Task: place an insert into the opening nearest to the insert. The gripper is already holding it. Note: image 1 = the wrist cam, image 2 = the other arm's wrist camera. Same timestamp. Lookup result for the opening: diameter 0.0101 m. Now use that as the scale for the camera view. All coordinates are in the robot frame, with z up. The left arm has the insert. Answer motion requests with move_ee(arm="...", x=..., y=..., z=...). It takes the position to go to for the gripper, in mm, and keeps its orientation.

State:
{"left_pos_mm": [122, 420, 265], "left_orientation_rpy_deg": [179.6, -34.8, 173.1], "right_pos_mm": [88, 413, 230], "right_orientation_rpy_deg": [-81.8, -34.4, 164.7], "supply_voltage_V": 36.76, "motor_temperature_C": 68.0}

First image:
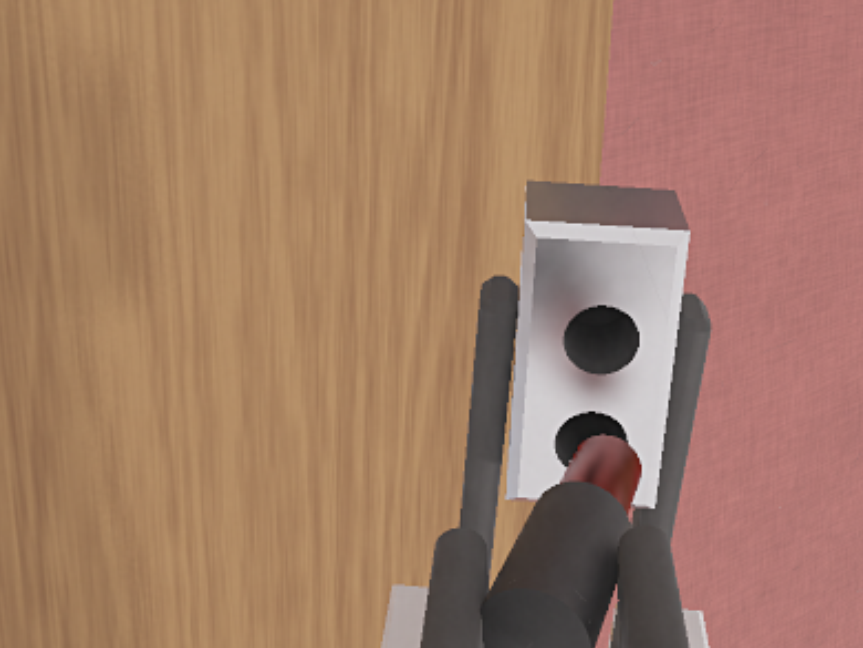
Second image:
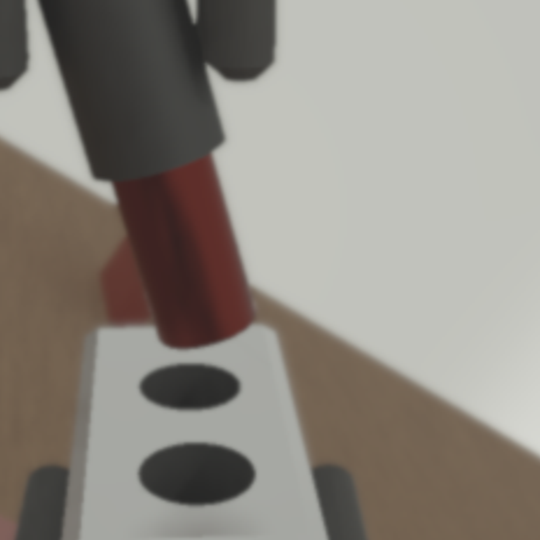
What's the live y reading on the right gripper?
413 mm
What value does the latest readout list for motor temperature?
68.0 C
